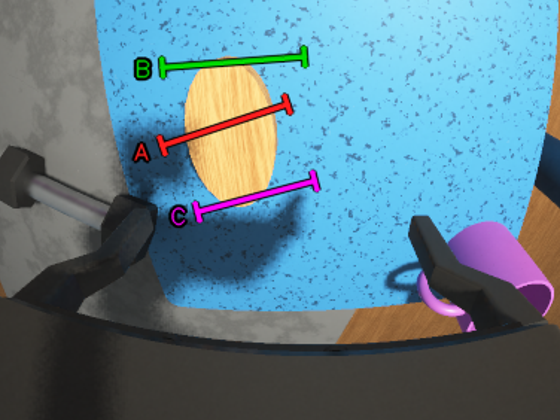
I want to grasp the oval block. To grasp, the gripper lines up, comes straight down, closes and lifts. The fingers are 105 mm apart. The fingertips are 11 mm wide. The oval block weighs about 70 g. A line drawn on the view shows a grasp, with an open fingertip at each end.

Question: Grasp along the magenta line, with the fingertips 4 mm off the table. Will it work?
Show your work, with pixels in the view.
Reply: Open fingertips: [197, 211] and [314, 180]
Way in: clear.
The fingers overlap it by 17 mm from their tips.
They meet a corner or a slope.
That's too steep for friction to hold.
Answer: No.
